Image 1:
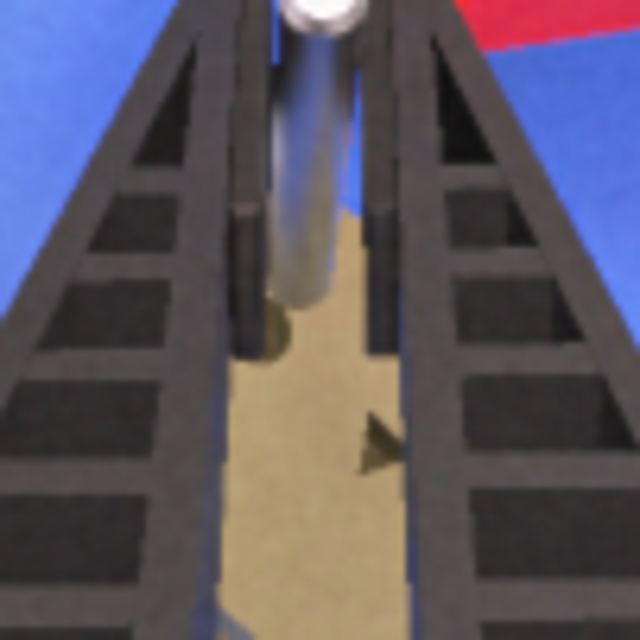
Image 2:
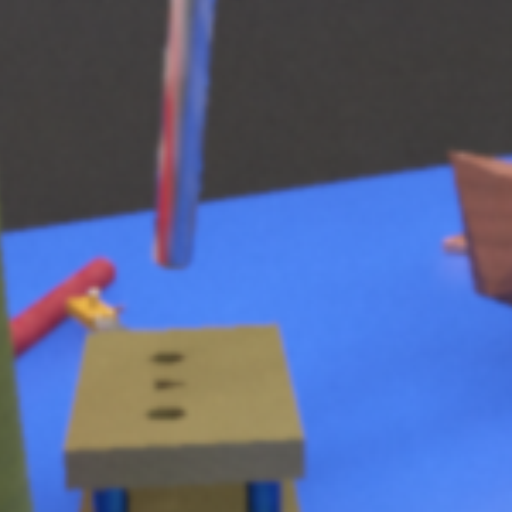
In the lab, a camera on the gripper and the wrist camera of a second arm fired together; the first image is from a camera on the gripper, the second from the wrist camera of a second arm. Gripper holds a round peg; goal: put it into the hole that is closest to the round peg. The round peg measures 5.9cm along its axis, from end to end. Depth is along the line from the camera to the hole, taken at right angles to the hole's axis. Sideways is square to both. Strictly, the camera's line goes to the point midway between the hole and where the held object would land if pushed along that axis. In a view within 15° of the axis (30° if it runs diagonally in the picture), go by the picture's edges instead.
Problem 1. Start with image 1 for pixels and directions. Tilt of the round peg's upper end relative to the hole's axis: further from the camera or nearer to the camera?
nearer
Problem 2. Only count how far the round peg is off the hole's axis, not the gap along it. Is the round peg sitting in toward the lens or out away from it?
in
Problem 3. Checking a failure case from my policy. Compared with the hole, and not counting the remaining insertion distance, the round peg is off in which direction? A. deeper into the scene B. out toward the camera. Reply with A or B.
B
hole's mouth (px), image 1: (258, 330)
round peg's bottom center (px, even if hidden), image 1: (297, 276)
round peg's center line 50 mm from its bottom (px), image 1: (319, 40)
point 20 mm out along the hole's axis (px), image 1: (297, 248)
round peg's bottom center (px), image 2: (172, 265)
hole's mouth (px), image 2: (165, 414)
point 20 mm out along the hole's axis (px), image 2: (157, 273)
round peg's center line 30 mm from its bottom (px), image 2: (188, 39)
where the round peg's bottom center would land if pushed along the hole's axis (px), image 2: (179, 409)
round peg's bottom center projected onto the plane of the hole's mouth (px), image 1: (257, 360)
